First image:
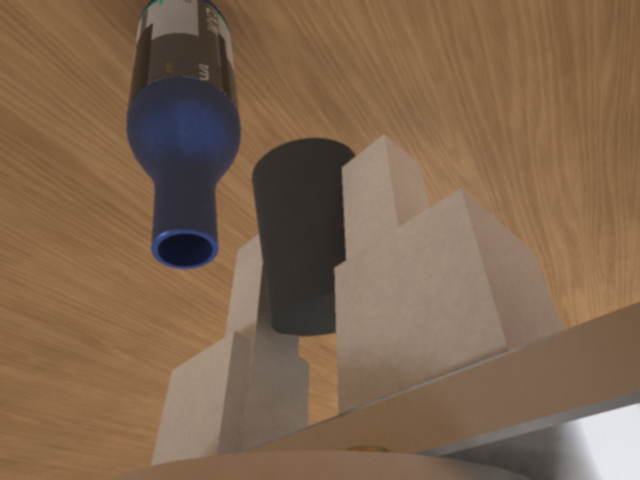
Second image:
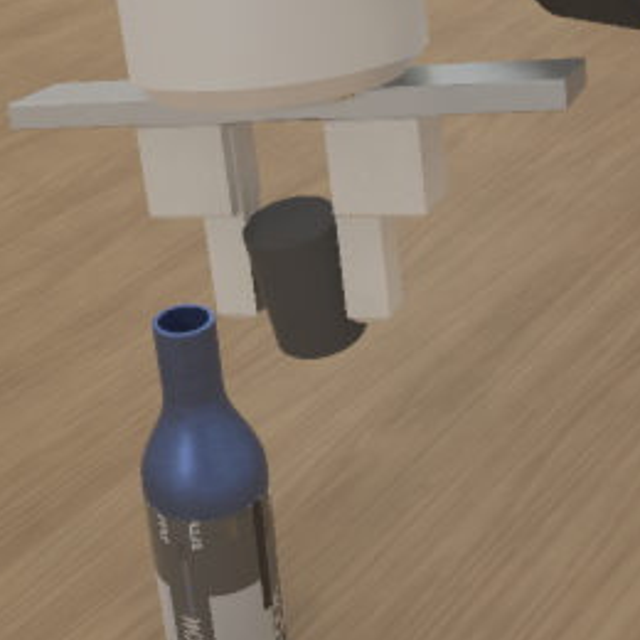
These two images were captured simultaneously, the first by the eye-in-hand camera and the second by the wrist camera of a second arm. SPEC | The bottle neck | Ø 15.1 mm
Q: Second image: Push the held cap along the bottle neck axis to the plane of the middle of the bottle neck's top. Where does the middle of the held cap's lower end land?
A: [323, 347]
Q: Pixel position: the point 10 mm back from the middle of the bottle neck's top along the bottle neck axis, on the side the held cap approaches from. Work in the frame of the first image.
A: [185, 286]
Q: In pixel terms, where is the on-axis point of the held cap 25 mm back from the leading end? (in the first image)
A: [329, 292]
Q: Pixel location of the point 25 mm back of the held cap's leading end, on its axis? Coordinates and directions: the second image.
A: [293, 238]
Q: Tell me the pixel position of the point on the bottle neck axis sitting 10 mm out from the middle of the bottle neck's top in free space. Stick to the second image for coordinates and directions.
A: [178, 282]
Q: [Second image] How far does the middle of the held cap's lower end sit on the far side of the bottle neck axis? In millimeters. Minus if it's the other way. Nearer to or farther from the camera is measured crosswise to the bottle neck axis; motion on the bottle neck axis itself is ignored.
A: -19
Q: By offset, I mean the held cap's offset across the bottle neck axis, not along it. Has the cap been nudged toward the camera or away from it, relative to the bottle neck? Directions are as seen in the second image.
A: Toward it
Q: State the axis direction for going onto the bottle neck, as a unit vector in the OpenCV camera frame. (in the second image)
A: [0.09, 0.87, 0.49]
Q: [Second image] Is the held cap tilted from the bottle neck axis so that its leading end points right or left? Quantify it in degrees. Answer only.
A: right, 10°
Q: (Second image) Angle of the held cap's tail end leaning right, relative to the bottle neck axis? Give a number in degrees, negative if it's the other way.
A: -10
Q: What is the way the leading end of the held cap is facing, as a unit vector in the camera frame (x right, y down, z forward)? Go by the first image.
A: [-0.18, -0.87, 0.46]
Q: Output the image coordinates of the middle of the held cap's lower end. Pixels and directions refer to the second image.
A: [322, 331]
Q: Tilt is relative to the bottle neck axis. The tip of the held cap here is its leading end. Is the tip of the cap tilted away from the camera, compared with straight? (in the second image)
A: Yes
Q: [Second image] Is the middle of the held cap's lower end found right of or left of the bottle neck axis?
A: right
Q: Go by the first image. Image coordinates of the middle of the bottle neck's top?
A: [185, 250]
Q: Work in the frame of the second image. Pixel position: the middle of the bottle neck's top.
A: [183, 319]
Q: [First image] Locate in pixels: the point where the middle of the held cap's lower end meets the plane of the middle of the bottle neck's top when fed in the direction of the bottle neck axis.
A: [301, 157]
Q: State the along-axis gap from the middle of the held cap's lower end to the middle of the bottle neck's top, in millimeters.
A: 4 mm
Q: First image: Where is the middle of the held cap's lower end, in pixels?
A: [305, 172]
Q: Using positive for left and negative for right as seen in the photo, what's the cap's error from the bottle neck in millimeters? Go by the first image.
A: -26 mm
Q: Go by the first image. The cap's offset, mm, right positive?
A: 26 mm
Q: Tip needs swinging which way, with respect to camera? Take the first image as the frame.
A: Away from the camera.
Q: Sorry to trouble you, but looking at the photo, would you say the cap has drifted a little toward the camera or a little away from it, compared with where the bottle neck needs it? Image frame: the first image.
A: toward
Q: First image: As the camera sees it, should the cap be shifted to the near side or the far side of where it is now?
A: the far side
